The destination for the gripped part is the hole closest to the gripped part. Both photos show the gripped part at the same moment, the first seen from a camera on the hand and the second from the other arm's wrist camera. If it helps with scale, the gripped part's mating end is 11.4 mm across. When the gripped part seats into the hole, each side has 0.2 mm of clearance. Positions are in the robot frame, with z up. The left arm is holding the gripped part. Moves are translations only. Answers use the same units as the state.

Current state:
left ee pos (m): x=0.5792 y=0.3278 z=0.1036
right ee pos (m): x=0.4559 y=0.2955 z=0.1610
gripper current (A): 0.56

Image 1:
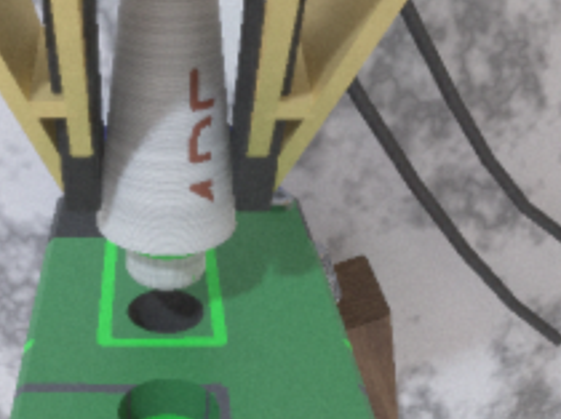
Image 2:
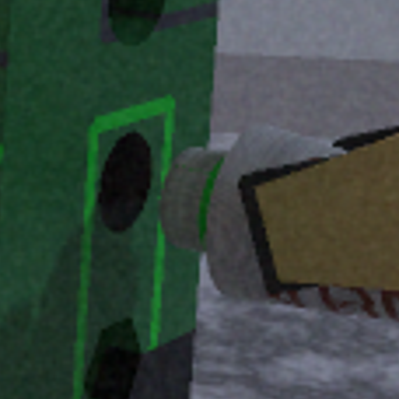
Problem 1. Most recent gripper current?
0.56 A

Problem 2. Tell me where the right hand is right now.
x=0.4559 y=0.2955 z=0.1610
